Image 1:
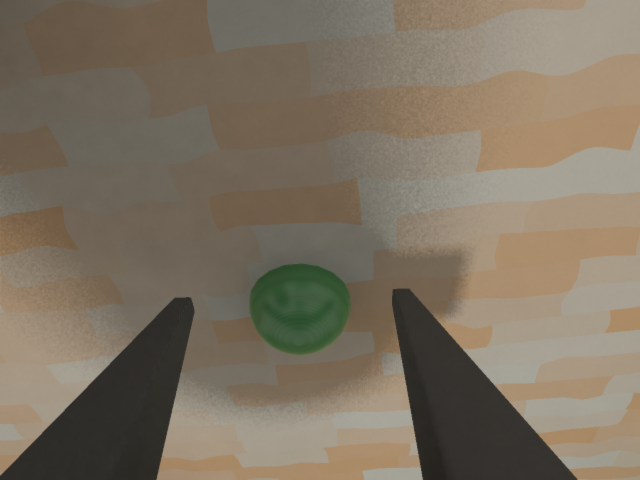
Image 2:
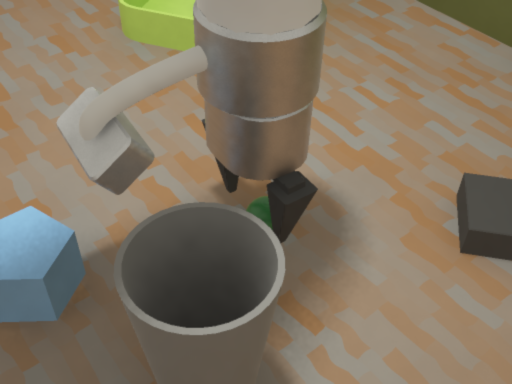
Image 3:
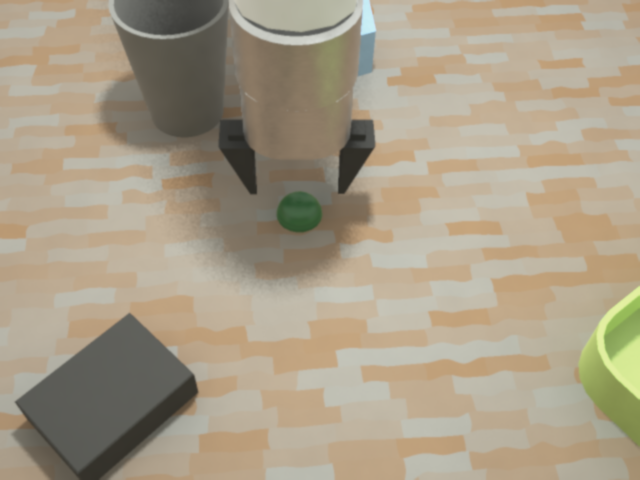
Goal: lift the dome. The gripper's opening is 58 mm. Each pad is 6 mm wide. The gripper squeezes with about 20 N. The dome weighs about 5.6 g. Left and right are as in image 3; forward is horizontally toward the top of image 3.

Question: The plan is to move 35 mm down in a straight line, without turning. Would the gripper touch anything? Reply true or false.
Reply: true
